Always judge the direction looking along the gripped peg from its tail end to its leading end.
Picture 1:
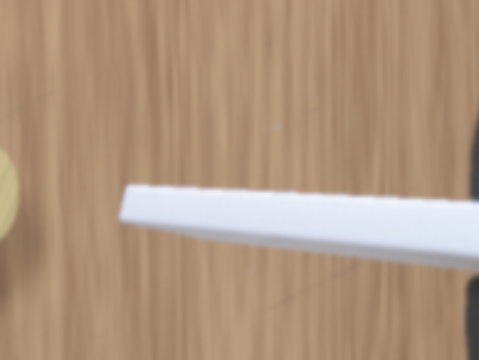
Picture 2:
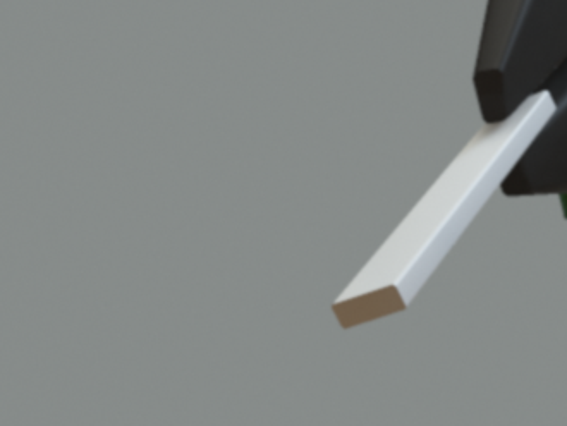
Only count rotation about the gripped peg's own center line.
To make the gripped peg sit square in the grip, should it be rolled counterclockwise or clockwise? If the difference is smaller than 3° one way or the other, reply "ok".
Counterclockwise
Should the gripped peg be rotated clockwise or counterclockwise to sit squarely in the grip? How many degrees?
Counterclockwise, 12°
